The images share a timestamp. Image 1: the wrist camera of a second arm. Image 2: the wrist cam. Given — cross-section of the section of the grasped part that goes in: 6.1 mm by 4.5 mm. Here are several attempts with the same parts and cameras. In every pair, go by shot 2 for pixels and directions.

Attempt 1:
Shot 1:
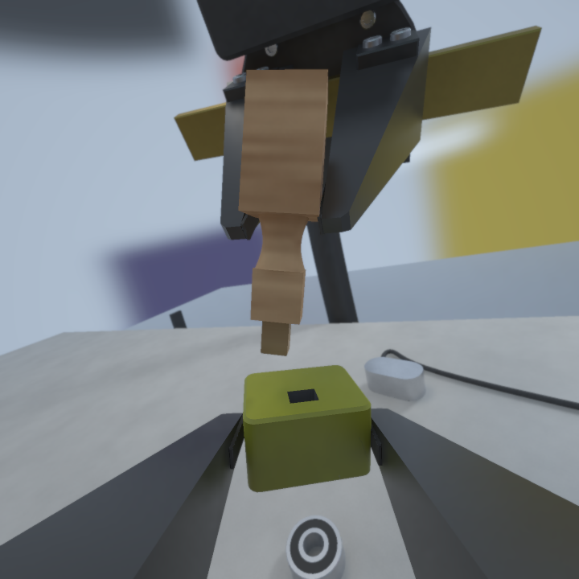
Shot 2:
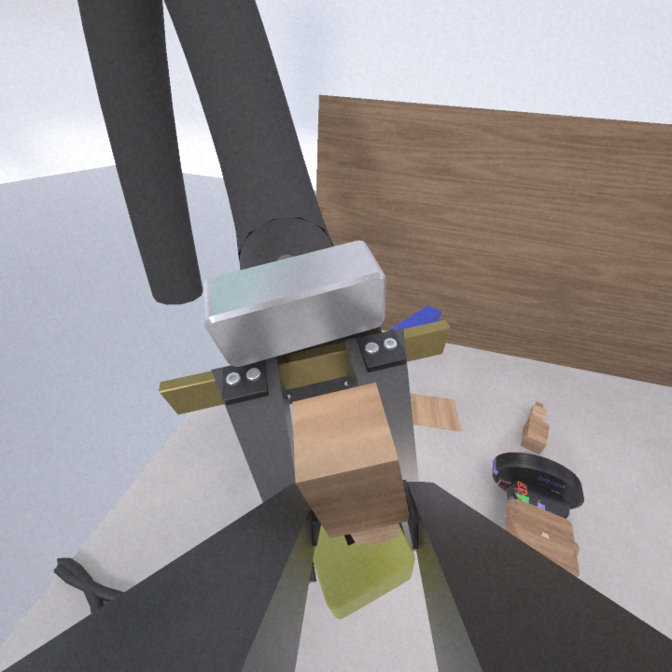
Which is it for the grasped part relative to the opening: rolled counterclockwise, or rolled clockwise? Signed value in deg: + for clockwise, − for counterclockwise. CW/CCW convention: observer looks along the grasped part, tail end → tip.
+15

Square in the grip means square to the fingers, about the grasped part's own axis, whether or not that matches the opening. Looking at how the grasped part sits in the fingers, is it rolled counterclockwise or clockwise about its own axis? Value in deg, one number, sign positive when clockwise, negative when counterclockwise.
-10

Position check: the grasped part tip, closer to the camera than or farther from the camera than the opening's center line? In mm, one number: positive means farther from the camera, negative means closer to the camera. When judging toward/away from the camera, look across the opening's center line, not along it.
-3.6

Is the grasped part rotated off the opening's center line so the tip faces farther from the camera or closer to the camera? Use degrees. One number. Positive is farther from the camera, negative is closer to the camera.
+2
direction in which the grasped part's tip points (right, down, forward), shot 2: [0.20, 0.71, 0.67]
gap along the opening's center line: 8.7 mm

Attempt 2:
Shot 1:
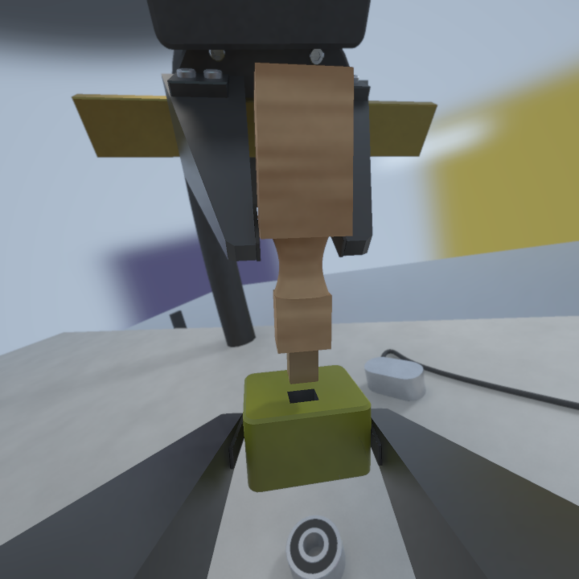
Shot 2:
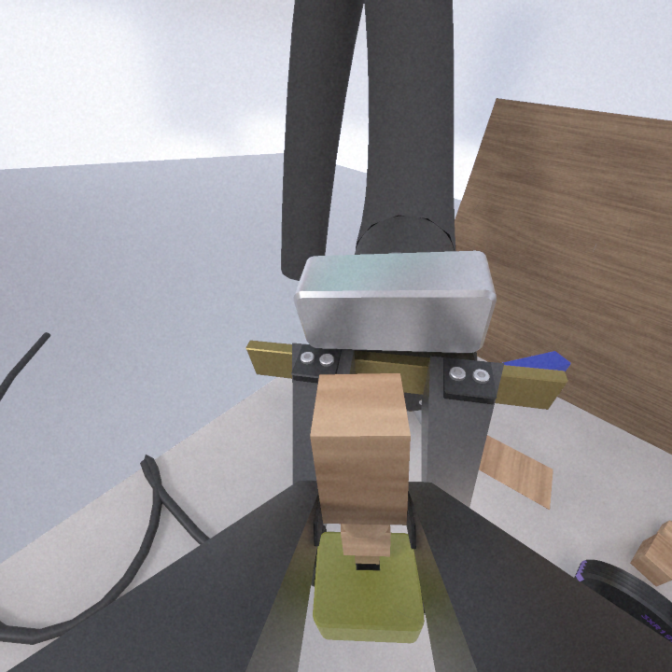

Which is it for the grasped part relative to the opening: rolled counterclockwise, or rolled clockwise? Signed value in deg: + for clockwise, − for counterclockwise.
+1

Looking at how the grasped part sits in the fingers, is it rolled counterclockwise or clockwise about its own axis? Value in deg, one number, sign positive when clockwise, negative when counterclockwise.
0

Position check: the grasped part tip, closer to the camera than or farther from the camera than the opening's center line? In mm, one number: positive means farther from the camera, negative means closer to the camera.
-0.1

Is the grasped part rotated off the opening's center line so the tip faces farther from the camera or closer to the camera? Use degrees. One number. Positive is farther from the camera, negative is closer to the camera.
-5
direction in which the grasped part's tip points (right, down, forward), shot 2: [0.08, 0.83, 0.55]
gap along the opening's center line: 4.4 mm
